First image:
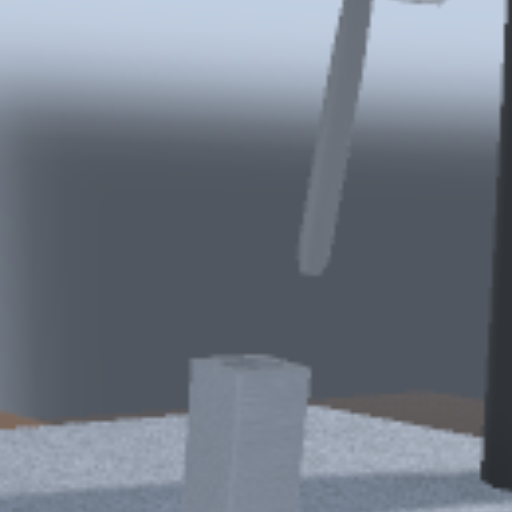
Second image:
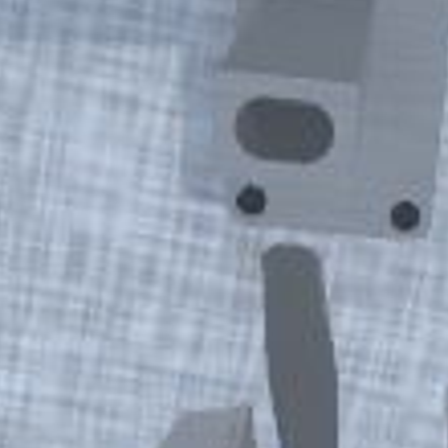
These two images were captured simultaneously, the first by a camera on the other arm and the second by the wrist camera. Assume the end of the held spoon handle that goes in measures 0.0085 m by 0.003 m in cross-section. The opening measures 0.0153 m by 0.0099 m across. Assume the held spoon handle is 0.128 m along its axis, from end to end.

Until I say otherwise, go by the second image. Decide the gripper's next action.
Tilt the held spoon handle's rear end 6° left, pivoting on its leading end. Shift the held spoon handle 6 mm left and 11 mm towards the camera. Then push it straight in.
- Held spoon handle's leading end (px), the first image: (310, 274)
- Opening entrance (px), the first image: (252, 363)
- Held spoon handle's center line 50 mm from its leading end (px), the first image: (354, 24)
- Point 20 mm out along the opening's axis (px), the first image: (260, 271)
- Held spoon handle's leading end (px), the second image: (290, 250)
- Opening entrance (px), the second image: (284, 130)
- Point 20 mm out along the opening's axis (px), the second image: (272, 167)
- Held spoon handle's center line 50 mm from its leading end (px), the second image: (304, 396)
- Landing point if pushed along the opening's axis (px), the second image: (301, 205)
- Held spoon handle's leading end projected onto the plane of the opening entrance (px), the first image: (300, 374)
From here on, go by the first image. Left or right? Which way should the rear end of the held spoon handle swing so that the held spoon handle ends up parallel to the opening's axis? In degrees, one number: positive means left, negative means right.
+5
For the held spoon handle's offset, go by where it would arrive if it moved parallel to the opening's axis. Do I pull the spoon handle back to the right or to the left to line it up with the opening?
left
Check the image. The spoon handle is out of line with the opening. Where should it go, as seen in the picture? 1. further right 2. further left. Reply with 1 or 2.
2
